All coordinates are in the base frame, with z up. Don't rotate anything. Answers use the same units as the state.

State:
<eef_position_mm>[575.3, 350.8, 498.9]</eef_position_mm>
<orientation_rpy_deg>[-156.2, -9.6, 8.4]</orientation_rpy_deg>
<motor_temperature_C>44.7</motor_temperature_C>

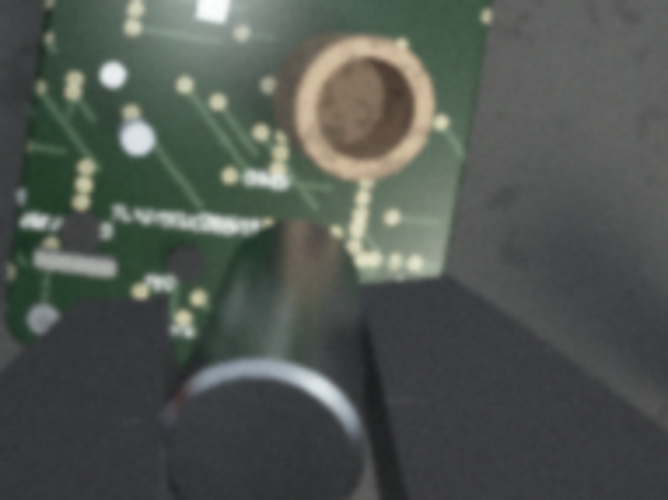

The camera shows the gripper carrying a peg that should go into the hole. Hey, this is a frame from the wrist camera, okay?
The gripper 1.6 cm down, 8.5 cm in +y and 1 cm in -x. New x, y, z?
[565.3, 435.8, 482.9]
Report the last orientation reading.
[-156.2, -9.6, 8.4]
